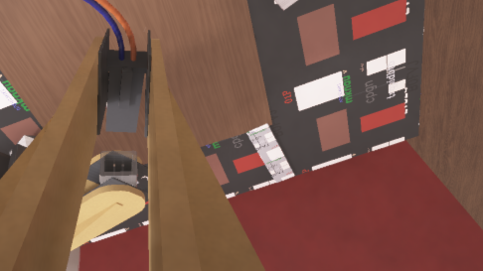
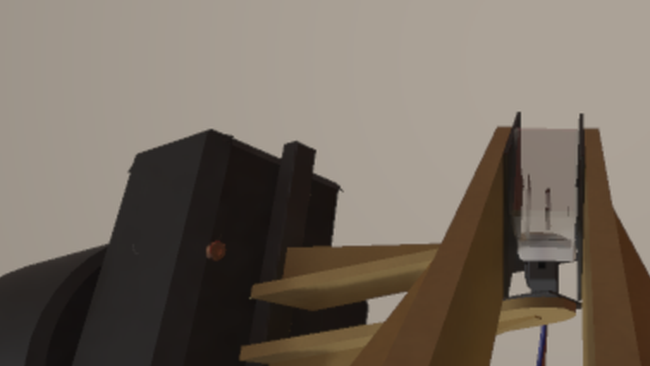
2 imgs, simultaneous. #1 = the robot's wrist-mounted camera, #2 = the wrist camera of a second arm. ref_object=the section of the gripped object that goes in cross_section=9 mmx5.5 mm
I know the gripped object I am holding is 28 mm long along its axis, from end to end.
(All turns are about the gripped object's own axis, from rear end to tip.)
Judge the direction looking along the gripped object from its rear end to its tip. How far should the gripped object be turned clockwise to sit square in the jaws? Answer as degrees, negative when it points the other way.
3
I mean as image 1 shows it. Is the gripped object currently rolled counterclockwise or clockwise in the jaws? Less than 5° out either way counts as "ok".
ok
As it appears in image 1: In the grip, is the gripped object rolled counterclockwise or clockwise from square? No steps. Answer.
Counterclockwise
